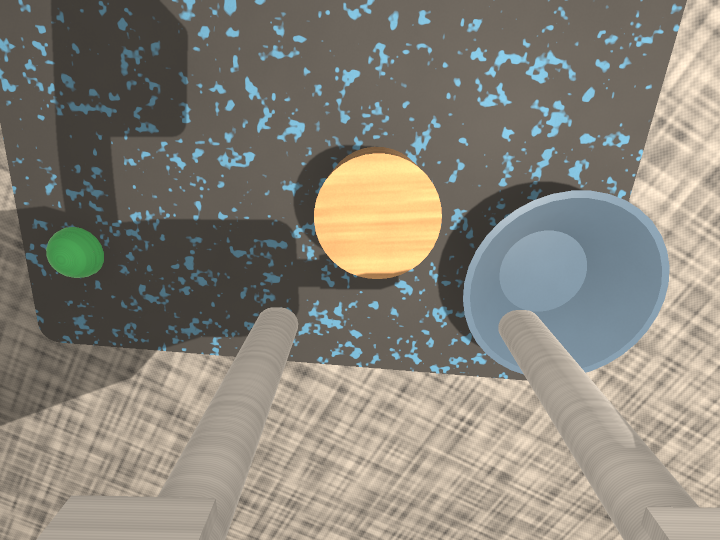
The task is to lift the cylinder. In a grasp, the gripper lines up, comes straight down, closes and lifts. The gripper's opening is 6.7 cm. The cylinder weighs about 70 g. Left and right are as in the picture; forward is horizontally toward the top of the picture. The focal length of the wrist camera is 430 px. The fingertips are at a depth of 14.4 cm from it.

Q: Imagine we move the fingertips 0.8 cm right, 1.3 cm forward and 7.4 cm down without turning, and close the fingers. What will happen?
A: A finger hits the cylinder on the way in.
